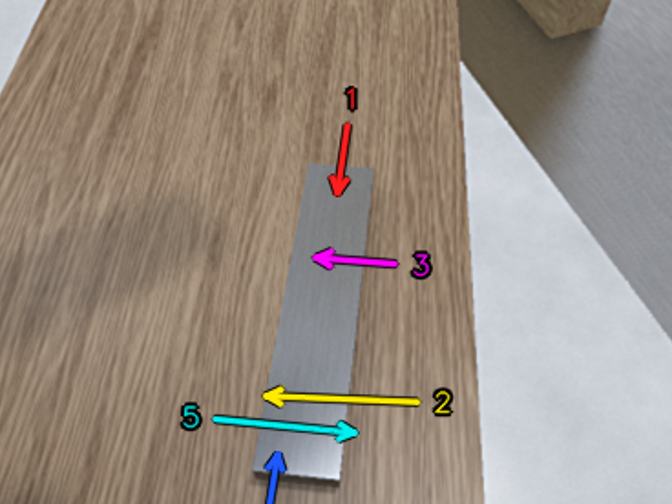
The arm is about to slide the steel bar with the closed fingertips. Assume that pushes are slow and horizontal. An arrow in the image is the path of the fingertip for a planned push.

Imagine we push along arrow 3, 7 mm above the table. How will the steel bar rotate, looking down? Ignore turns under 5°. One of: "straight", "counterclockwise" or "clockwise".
counterclockwise

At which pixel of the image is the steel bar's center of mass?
(322, 305)

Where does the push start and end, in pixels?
From (395, 263) to (316, 257)
